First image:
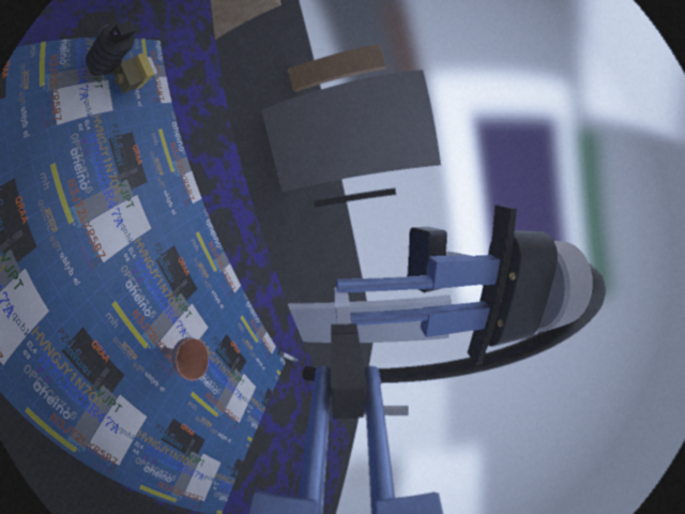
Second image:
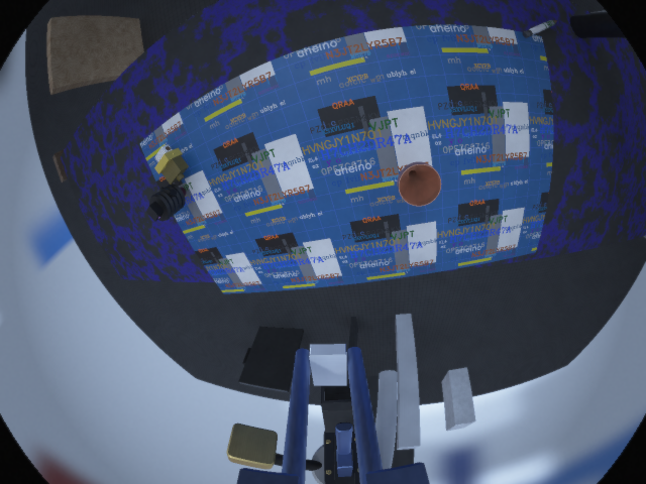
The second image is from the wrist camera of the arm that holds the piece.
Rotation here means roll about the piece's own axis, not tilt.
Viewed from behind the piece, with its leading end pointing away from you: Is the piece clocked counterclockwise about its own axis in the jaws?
No
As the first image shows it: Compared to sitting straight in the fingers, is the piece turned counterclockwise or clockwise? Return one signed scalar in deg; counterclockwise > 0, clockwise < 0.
3
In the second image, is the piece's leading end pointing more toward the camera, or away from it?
Away
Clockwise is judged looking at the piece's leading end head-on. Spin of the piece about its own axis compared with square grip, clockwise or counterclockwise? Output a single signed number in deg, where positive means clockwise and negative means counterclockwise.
-3
